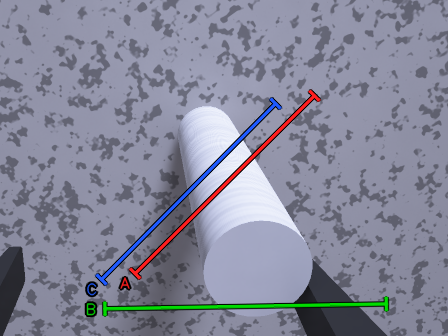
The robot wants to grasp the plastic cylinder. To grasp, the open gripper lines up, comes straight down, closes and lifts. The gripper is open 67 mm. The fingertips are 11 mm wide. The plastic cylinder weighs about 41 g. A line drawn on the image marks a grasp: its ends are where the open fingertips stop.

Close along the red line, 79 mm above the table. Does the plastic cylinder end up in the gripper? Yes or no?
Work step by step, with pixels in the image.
Open fingertips: (135, 273) and (314, 95)
Way in: clear.
The fingers overlap it by 29 mm from their tips.
Width at the pads: 22 mm
Once gripped, the pads press on it about 15° from head-on.
Weight: about 41 g
Center of mass: (223, 180), 8 mm horizontally from the middle of where it's gripped
The pads can hold that.
Answer: Yes
